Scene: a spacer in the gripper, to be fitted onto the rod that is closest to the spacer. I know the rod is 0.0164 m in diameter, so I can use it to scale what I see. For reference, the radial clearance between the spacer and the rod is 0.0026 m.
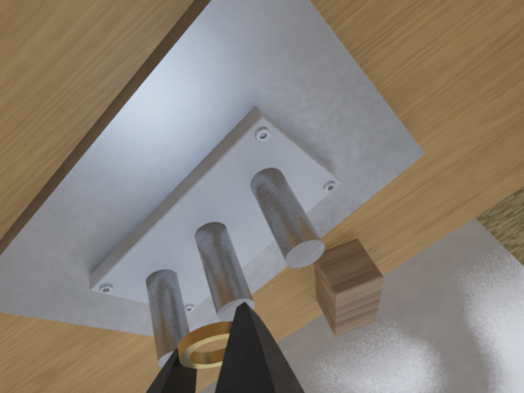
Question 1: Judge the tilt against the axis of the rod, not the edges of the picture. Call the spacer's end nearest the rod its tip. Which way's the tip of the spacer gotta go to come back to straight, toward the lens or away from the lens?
Away
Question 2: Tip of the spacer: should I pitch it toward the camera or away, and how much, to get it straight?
Away, 1.7°
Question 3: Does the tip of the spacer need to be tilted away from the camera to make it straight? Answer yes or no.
yes
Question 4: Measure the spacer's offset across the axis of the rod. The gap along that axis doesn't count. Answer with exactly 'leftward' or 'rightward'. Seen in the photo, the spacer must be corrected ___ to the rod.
rightward
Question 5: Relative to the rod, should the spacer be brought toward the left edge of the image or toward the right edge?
It should be brought toward the right edge.
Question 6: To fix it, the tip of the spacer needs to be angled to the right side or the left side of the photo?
It needs to be angled to the left side.
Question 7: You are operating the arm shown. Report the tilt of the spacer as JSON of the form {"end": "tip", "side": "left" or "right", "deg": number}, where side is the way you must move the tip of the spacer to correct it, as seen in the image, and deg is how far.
{"end": "tip", "side": "left", "deg": 4.0}
